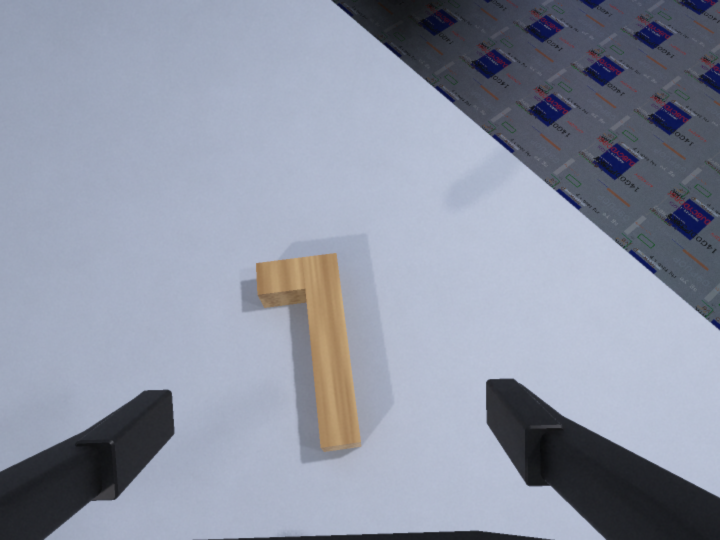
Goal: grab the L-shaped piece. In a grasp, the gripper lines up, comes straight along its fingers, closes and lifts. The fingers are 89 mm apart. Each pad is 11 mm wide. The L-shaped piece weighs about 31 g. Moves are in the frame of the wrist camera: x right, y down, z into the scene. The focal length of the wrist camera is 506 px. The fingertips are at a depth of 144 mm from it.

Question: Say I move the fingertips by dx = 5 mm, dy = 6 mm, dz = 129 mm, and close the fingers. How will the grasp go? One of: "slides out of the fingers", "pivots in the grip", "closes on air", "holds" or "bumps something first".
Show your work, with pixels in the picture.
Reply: Open fingertips: (271, 355) and (435, 350)
Their height above the table: 9 mm
Way in: clear.
The fingers overlap it by 16 mm from their tips.
Width at the pads: 22 mm
Once gripped, the pads press on it head-on.
Weight: about 31 g
Center of mass: (320, 333)
The pads can hold that.
Answer: holds
